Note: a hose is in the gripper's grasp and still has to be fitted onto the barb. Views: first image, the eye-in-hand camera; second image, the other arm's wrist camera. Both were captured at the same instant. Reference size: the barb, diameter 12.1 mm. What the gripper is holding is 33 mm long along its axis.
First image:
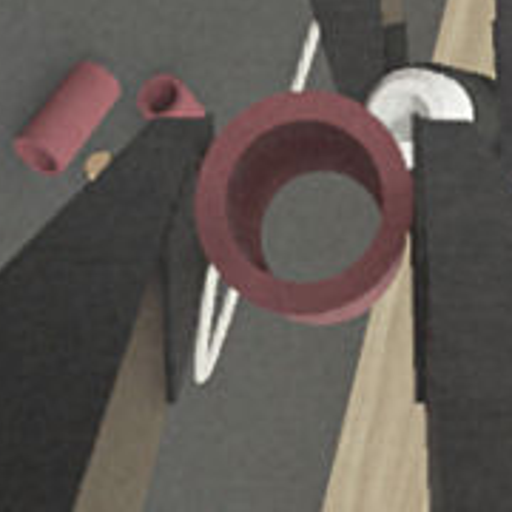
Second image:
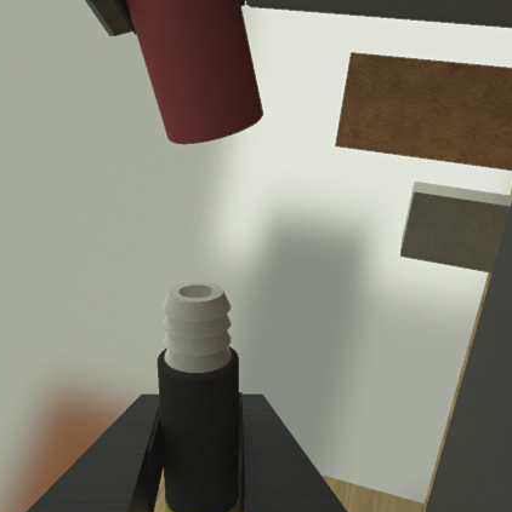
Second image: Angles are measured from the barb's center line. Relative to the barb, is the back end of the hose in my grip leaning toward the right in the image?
No
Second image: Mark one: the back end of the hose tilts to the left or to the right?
left
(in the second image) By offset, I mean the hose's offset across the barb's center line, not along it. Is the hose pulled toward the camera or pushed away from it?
pushed
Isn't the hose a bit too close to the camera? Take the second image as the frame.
No
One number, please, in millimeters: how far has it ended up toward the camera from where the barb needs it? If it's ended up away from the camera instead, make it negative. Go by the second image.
-11.7 mm
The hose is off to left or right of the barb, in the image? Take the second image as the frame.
Right
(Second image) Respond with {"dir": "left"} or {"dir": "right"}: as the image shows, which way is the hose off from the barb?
{"dir": "right"}
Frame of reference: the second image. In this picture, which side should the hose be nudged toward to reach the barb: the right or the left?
It should be nudged toward the left.
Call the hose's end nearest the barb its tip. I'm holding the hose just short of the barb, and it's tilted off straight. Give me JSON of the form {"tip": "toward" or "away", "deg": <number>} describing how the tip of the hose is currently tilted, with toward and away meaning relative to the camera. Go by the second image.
{"tip": "away", "deg": 7.8}
